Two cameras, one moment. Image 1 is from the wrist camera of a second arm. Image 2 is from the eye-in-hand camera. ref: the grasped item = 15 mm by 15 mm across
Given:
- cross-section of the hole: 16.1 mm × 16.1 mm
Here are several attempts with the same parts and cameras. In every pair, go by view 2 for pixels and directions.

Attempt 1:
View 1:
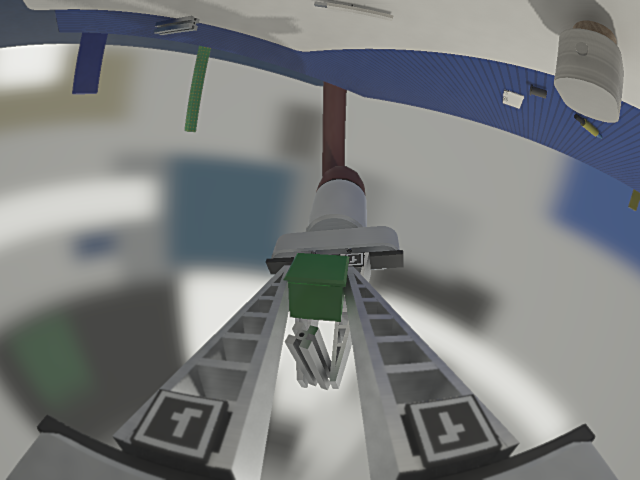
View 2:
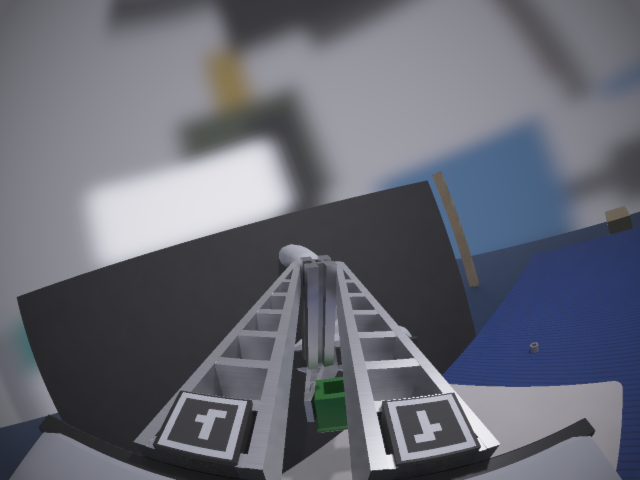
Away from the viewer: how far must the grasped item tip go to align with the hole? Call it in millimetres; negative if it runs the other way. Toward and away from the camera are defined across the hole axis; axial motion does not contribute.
-5.6
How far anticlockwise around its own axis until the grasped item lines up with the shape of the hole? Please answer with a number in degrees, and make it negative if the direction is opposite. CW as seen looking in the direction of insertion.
-16.9
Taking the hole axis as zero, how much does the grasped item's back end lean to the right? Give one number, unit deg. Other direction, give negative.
7.4
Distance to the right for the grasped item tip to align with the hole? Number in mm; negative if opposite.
8.7
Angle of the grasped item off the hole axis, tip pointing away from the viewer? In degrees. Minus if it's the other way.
18.4
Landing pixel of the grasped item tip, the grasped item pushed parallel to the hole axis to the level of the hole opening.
[321, 384]

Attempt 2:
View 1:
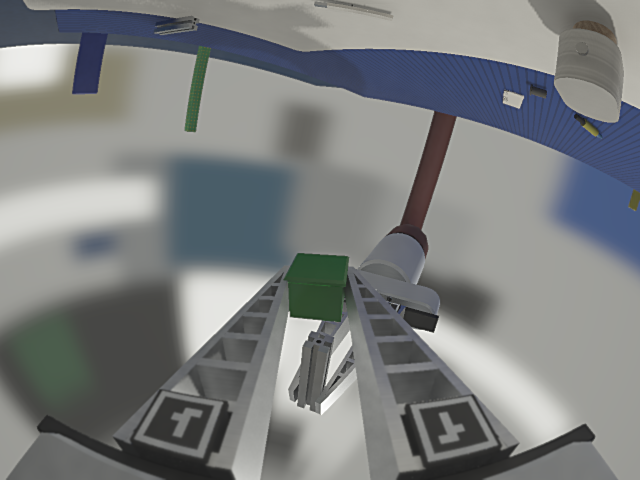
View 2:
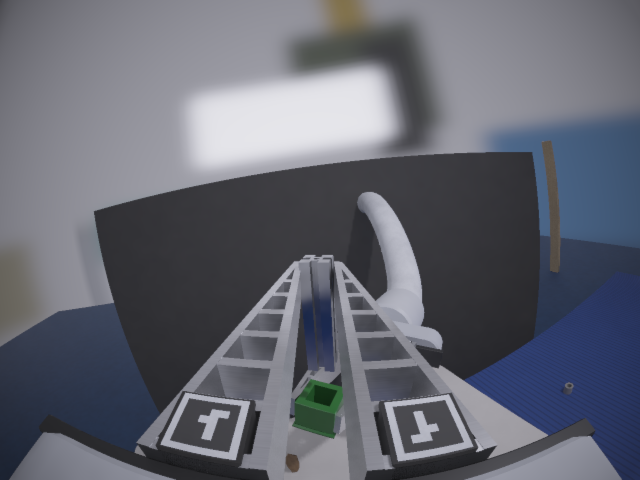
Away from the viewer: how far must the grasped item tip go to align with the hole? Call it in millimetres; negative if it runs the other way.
-0.2
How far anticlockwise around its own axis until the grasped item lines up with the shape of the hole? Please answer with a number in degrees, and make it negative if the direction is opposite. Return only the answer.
-10.0
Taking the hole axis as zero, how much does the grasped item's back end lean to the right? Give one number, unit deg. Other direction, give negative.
-5.5
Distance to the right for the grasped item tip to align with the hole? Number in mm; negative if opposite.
-0.1
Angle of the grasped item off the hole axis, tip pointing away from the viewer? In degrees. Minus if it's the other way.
-1.8
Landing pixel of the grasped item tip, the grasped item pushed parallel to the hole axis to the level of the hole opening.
[321, 394]

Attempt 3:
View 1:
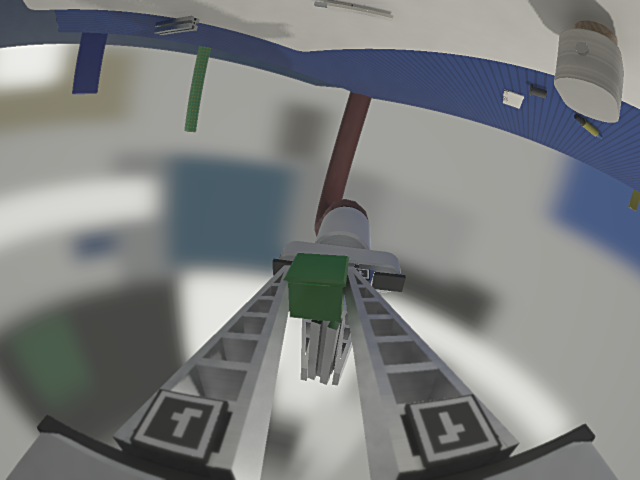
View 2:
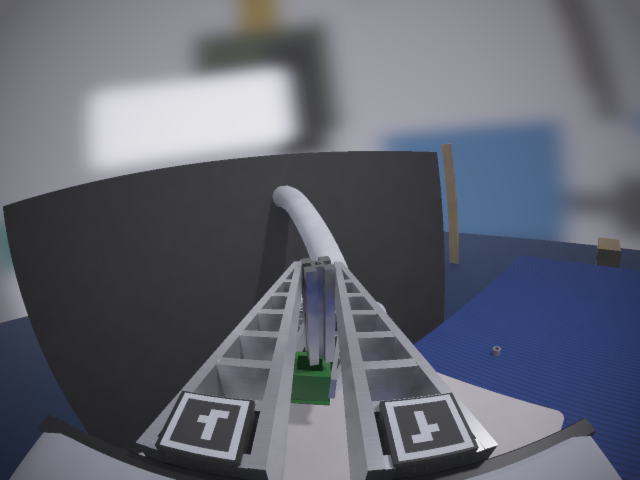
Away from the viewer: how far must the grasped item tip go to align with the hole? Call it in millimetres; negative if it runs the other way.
0.5
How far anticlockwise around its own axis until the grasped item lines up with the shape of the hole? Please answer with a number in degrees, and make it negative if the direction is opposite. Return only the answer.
-13.5
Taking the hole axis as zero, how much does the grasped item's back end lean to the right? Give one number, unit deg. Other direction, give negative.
-4.9
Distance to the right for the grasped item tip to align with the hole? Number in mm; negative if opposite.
-5.5
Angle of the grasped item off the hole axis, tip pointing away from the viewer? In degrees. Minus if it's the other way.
11.1
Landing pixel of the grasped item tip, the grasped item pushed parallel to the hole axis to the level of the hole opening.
[318, 364]
